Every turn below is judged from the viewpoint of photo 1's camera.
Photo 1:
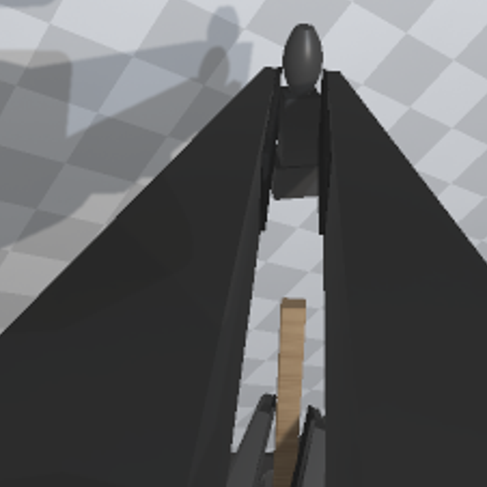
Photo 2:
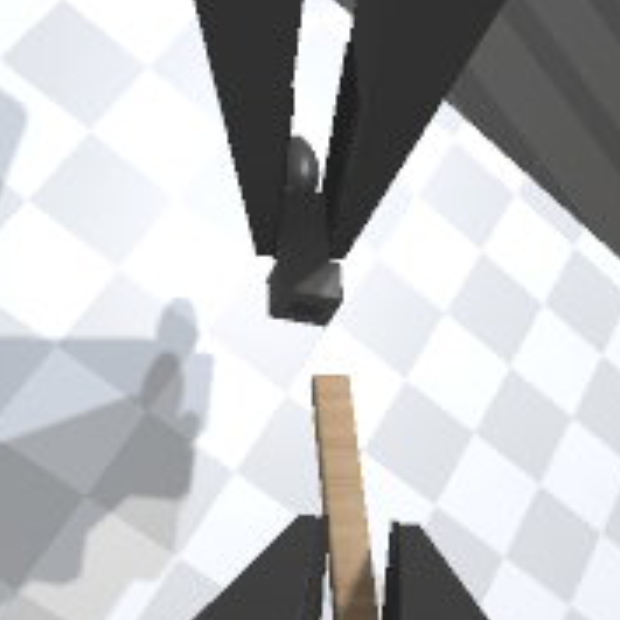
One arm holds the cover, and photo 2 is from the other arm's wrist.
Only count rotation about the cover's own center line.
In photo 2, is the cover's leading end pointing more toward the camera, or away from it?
toward

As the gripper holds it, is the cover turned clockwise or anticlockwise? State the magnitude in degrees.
anticlockwise, 14 deg
